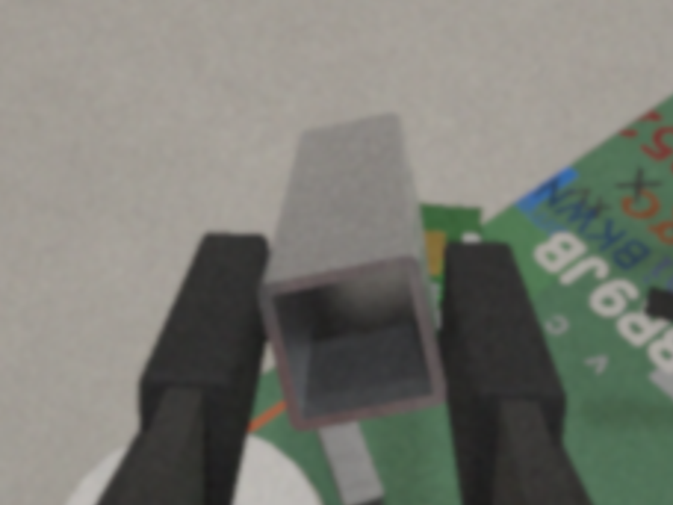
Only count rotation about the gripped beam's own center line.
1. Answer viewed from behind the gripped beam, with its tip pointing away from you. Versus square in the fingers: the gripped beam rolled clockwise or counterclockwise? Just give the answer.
counterclockwise
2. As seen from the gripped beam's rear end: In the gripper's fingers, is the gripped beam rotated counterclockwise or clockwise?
counterclockwise
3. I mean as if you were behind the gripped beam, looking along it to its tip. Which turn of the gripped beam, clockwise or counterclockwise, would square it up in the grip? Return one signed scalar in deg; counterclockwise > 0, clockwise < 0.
-14
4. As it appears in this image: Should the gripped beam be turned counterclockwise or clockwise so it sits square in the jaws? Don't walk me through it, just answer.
clockwise
